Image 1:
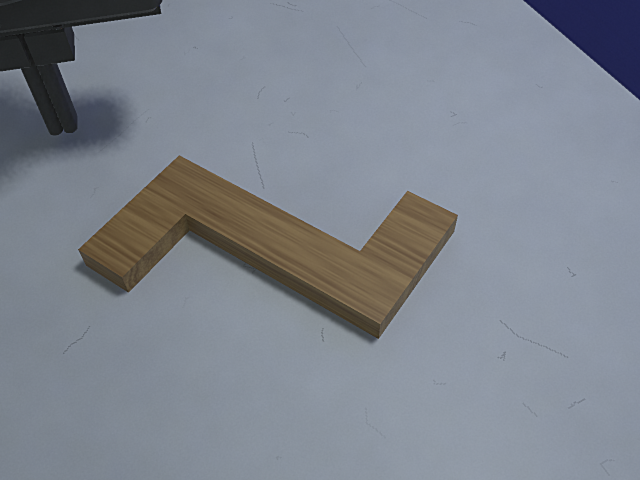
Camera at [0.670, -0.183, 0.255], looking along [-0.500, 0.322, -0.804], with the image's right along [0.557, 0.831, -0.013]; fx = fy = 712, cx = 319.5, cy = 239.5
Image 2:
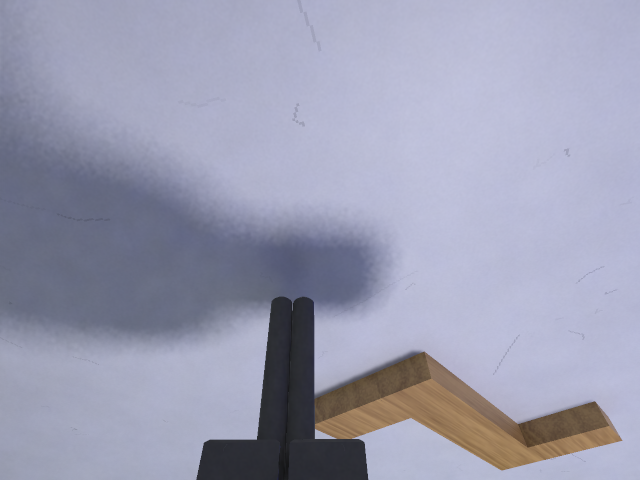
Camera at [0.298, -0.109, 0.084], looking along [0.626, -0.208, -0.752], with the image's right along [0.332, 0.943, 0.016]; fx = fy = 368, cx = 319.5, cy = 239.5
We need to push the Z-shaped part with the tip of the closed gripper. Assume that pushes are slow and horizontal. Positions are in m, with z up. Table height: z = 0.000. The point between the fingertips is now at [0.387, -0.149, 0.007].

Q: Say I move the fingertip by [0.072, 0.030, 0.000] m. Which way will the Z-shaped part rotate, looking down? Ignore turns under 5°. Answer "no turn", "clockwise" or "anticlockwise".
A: no turn

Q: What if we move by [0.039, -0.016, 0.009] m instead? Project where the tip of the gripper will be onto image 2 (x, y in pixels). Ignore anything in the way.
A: [291, 395]
